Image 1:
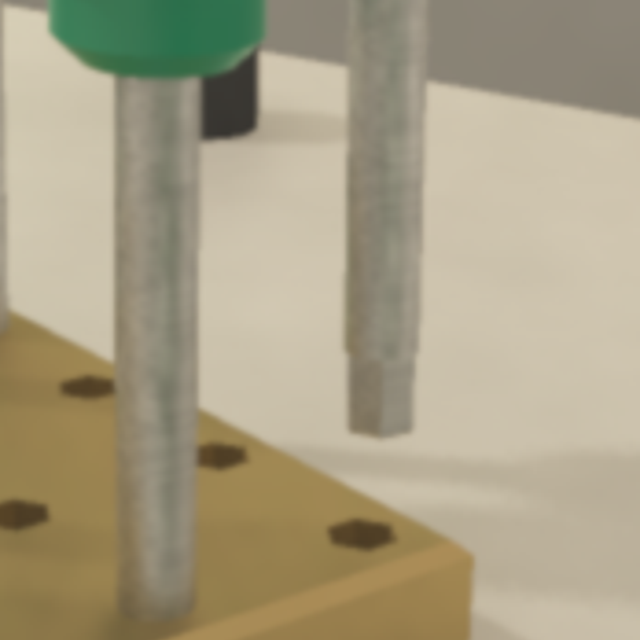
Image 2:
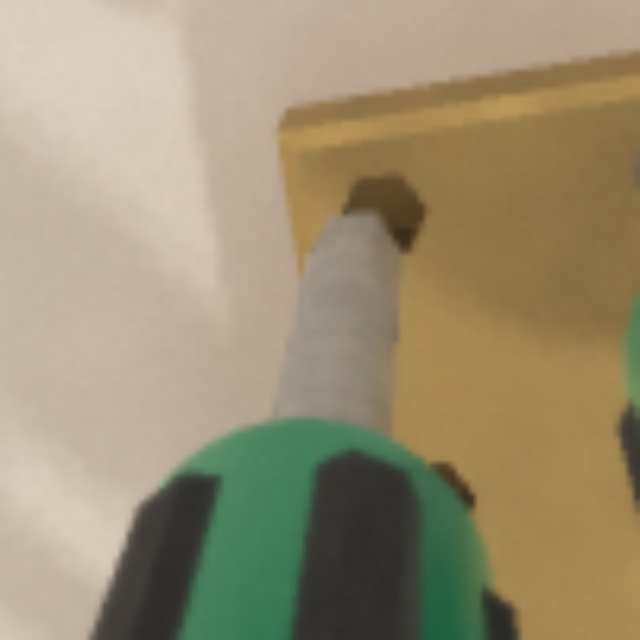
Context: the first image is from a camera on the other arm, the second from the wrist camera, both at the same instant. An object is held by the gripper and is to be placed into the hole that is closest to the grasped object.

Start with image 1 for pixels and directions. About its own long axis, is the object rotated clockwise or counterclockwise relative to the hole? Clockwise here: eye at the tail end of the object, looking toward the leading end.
Clockwise
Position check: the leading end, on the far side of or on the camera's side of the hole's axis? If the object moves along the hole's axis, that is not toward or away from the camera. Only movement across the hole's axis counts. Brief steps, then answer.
Image 1: leading end at (380, 427), hole at (361, 534)
Image 2: leading end at (355, 253), hole at (383, 215)
Let g be the gap along the axis, d the offset away from image 1's camera, and s the offset to the right in image 1
s ≈ 1.7 mm
In image 1 it looks 12.8 mm out along the axis: 0.9 g + 0.43 d = 12.8
In image 2 it looks 3.8 mm out along the axis: 0.22 g + 0.89 d - 0.4 s = 3.8
Solving: g = 13.4 mm, d = 1.7 mm
Final answer: Far side
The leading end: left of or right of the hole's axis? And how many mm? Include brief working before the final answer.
Leading end at (380, 427), hole at (361, 534)
Gap along the axis ≈ 13.4 mm
Pushed straight in, it lands at (376, 529)
Its miss has a component of 14.1 px right
Scale that way ≈ 8.29 px/mm
Offset = 14.1 / 8.29 = 1.7 mm
Final answer: 1.7 mm right
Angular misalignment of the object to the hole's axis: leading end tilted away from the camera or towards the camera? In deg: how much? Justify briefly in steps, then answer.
Leading end at (380, 427)
30 mm back along its center line: (385, 185)
If it were straight, that would be at (389, 186)
The difference has a component of 1.4 px away from the camera
At about 2.52 px/mm, that's 1.4 / 2.52 = 0.6 mm
Its tail end leans asin(0.6 / 30) = 1° that way, so its leading end points towards the camera
Final answer: 1 deg towards
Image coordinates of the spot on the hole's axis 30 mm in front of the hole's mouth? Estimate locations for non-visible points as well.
(370, 300)
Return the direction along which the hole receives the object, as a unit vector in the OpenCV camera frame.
[-0.05, 0.94, 0.33]
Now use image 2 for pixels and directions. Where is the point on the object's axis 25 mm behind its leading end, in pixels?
(344, 335)
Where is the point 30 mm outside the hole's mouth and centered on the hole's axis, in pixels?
(373, 295)
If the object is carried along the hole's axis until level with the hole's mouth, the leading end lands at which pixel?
(360, 220)
